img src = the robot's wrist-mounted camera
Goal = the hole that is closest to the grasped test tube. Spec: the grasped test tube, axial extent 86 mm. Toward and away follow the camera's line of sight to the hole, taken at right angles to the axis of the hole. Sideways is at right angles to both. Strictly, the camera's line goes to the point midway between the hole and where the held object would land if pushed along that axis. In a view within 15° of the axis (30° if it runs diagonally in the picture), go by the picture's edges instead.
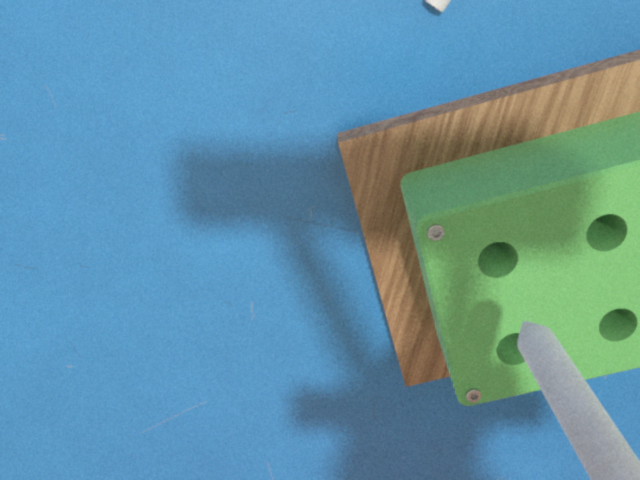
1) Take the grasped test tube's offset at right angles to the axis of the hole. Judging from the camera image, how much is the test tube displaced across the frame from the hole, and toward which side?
2 mm toward the left
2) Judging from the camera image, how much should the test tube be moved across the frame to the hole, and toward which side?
2 mm toward the right
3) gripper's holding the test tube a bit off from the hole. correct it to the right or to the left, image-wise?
to the right
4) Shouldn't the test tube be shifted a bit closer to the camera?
Yes
